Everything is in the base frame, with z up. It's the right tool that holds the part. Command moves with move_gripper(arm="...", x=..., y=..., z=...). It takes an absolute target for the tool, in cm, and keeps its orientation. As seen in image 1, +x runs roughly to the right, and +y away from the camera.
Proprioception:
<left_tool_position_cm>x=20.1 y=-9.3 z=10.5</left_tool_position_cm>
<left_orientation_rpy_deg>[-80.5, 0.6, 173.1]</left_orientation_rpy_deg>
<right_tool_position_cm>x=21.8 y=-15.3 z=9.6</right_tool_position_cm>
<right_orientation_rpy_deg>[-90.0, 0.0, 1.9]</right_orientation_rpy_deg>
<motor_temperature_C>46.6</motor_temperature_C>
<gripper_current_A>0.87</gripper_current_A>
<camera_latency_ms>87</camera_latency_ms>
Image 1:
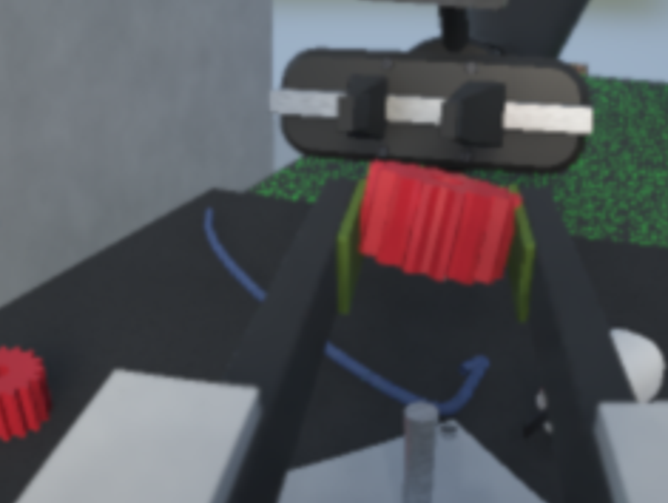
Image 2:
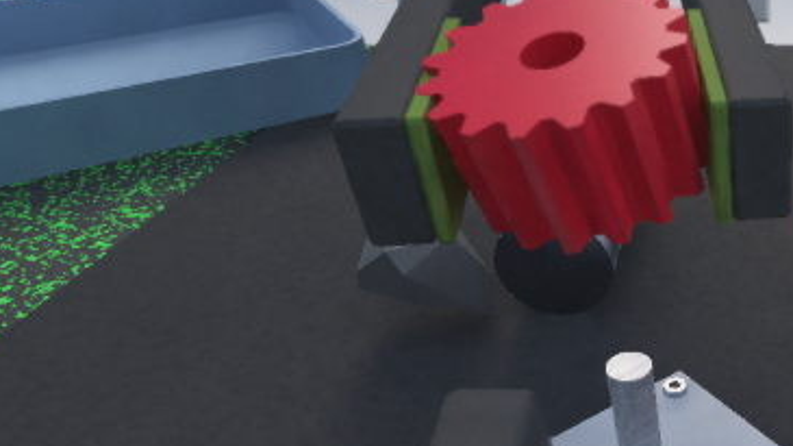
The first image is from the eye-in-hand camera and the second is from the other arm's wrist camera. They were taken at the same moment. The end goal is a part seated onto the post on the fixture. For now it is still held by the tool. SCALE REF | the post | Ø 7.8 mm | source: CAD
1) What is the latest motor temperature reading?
46.6 C
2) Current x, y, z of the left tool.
x=20.1 y=-9.3 z=10.5
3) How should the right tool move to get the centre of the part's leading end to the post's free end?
move_gripper(arm="right", x=21.8, y=-15.8, z=5.7)
